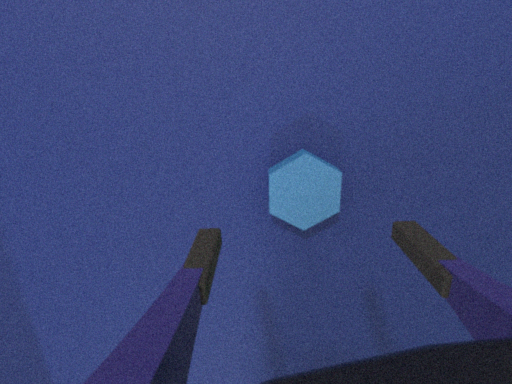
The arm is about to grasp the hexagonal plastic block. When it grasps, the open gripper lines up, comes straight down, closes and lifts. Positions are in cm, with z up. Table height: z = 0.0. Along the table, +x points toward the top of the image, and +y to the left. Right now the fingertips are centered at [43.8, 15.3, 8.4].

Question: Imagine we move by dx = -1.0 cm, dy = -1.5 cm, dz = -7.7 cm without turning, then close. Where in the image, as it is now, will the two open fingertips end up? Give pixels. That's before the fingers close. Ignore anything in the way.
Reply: [261, 191] and [361, 187]

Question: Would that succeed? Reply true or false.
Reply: true

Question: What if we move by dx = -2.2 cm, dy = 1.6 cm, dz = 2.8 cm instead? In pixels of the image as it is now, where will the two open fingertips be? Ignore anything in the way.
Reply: [160, 343] and [363, 338]

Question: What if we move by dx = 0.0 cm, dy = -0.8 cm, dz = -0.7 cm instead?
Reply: [243, 227] and [404, 221]

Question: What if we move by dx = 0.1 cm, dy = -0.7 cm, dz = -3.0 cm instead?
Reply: [244, 204] and [380, 198]

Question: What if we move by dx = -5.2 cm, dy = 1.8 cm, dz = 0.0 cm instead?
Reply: [185, 342] and [330, 339]

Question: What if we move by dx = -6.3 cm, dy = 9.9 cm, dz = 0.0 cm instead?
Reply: [6, 358] and [142, 355]
